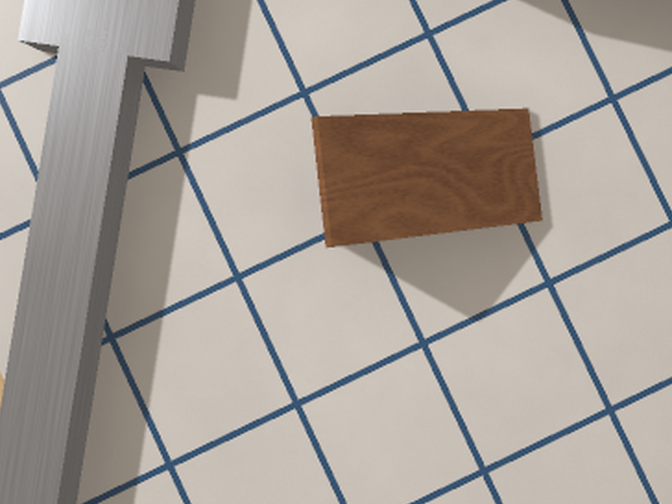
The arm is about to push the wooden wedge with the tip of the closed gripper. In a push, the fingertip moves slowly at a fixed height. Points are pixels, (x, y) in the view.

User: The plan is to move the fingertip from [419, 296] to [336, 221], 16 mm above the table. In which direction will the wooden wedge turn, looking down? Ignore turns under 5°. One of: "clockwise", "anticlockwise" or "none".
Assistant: clockwise
